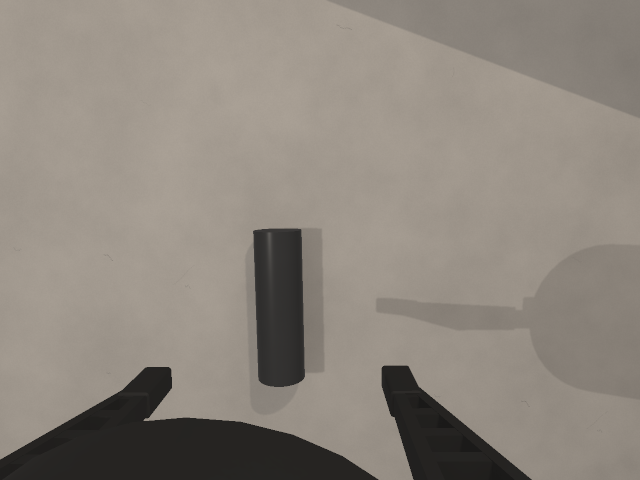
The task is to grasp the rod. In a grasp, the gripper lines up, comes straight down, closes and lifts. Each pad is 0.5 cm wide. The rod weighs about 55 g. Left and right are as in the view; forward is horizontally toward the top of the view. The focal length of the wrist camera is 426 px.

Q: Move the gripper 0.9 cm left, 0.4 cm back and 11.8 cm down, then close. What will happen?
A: It's held firmly, and lifts cleanly.

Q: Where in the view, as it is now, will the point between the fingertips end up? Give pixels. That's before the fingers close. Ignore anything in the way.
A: [282, 301]

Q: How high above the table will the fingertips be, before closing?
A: 1.7 cm
